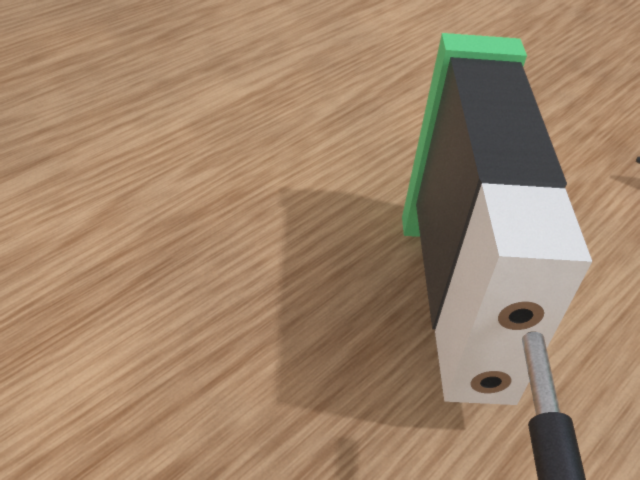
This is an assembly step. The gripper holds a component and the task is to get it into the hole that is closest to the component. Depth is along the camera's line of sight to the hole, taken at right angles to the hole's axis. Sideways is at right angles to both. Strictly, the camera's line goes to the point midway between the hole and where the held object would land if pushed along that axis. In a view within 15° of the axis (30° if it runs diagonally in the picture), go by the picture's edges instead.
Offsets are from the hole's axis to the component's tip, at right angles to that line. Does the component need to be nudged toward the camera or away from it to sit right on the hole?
Away from it
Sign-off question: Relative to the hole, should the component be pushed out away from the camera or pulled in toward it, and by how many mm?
Out away from the camera, 2 mm
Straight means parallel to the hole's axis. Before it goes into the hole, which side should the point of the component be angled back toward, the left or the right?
It should be angled back toward the left.
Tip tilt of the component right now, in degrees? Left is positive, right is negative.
-2°
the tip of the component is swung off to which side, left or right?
right
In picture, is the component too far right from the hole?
Yes
